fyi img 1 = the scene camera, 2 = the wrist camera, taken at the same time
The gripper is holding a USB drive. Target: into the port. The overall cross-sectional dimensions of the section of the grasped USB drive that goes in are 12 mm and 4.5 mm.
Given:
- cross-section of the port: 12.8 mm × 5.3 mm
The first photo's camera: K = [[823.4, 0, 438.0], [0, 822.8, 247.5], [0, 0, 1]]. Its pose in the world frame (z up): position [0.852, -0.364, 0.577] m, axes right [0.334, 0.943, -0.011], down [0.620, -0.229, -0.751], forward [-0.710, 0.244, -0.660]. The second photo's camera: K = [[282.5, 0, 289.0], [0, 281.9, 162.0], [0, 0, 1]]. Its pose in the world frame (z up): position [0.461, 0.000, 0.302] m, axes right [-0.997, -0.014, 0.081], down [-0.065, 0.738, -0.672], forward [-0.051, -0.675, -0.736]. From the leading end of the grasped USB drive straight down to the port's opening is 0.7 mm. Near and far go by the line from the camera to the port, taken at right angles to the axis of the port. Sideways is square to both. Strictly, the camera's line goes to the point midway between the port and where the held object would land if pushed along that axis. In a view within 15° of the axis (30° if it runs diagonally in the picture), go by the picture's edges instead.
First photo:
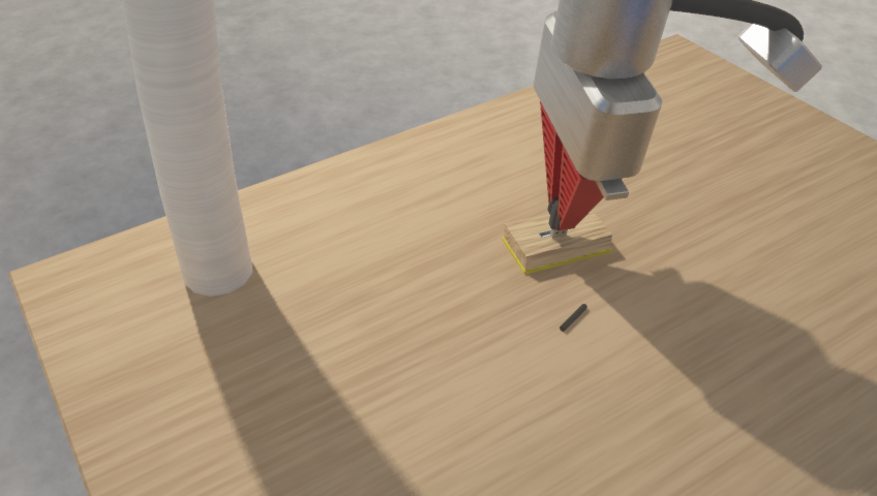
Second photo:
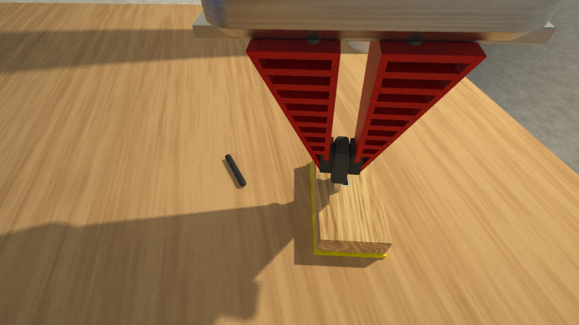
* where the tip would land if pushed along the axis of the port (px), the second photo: (336,184)
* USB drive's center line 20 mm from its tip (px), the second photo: (339,164)
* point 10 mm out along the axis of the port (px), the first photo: (548,223)
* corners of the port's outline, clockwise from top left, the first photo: (539,233), (553,229), (556,233), (542,237)
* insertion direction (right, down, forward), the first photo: [0.01, 0.75, 0.66]
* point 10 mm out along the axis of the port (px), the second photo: (346,168)
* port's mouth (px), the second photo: (343,177)

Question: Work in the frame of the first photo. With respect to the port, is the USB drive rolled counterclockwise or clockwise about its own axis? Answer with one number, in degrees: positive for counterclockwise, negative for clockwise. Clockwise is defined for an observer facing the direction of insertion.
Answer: -6
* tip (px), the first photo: (558,235)
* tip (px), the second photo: (336,183)

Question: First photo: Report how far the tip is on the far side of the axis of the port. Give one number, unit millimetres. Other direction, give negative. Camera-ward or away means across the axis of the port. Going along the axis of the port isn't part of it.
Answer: -1.7

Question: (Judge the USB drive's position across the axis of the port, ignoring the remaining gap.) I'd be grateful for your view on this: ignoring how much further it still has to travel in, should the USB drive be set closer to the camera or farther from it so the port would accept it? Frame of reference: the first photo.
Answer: farther
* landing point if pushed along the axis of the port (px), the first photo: (557,236)

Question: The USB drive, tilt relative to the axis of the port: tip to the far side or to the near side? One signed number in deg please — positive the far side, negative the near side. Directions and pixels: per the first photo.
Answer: +5

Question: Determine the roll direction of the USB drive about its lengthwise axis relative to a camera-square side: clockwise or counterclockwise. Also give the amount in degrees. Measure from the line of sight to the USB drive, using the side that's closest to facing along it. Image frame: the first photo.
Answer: 29° counterclockwise
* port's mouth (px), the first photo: (547,233)

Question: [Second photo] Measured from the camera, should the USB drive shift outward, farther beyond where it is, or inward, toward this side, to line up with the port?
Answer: Outward
